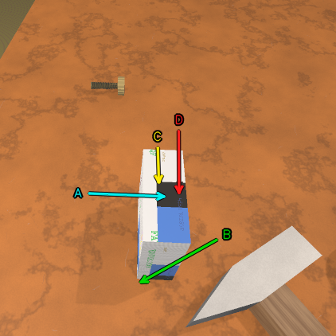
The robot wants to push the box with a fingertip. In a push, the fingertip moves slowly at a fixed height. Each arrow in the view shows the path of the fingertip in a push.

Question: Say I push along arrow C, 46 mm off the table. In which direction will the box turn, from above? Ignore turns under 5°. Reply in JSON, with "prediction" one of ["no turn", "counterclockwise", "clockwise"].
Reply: {"prediction": "no turn"}
